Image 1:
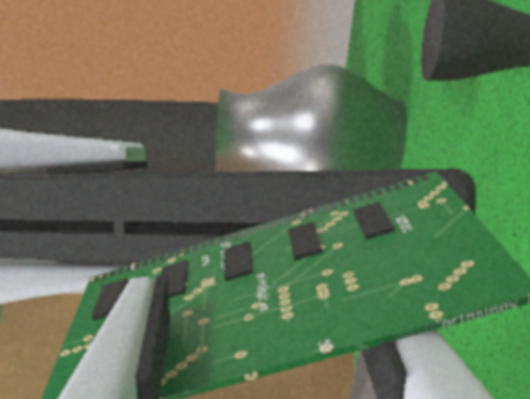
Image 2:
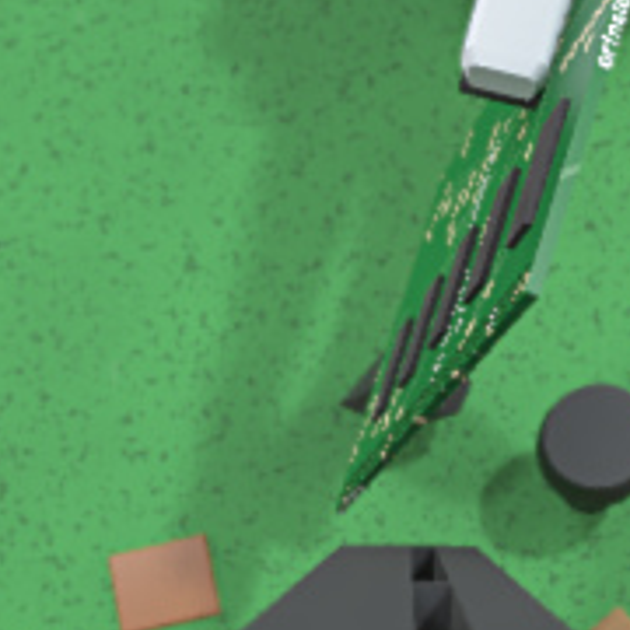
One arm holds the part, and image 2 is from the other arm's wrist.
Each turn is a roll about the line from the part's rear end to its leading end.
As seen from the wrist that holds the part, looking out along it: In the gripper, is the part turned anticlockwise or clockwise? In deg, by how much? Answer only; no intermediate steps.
Anticlockwise, 17 deg
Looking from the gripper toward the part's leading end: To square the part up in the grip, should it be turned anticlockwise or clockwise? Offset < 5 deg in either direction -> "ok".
Clockwise
